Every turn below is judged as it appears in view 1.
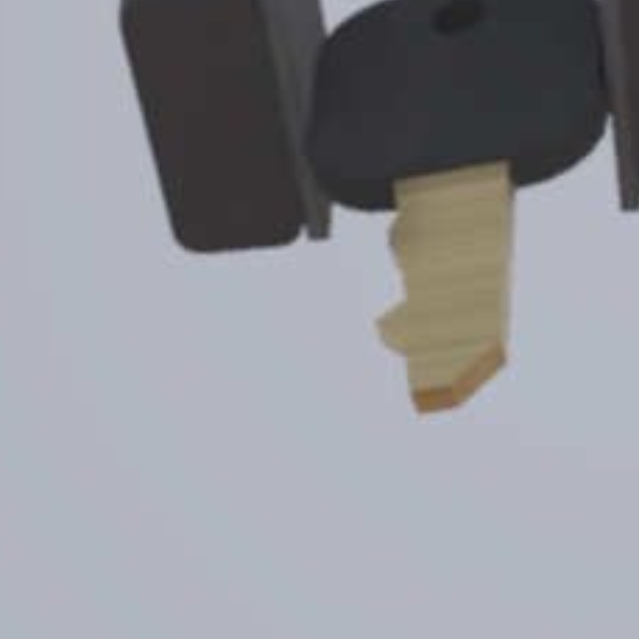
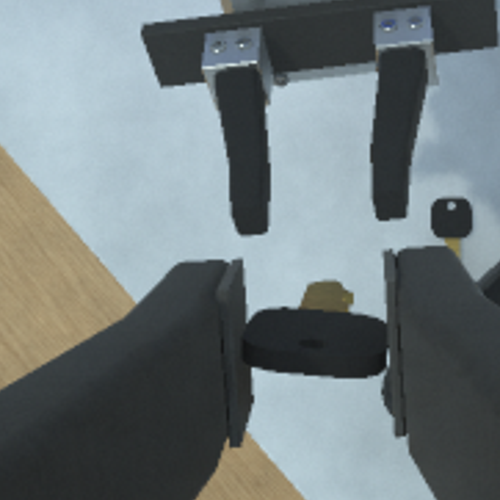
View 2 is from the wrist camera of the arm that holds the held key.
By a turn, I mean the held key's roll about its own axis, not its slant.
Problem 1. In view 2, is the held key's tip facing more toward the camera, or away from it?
away

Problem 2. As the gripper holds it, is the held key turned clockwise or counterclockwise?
counterclockwise
